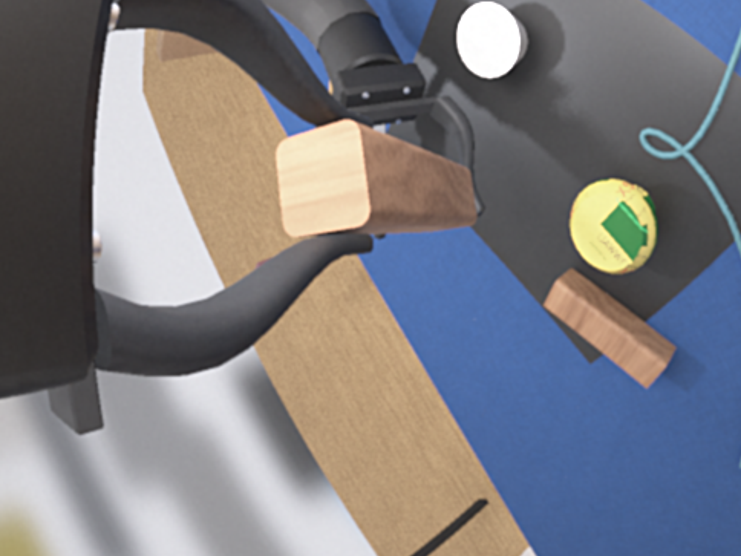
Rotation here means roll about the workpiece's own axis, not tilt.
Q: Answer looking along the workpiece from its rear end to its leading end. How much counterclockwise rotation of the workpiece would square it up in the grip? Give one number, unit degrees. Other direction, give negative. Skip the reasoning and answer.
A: -8

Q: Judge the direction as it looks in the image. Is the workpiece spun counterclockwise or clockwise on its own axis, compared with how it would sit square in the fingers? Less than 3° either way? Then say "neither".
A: Counterclockwise
